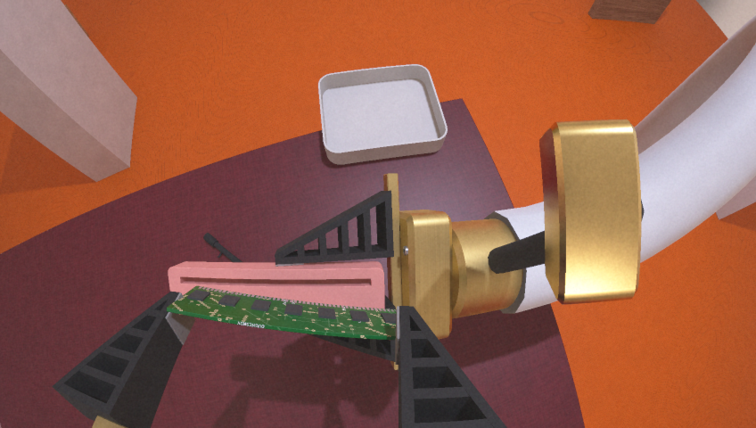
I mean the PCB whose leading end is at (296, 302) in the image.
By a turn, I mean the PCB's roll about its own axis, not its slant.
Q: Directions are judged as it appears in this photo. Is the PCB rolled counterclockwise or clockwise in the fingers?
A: clockwise
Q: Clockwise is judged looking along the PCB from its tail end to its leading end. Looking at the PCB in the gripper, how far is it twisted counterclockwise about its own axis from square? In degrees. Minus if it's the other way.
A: -7
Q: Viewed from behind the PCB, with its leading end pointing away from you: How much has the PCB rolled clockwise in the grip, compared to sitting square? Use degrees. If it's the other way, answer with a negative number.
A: 7
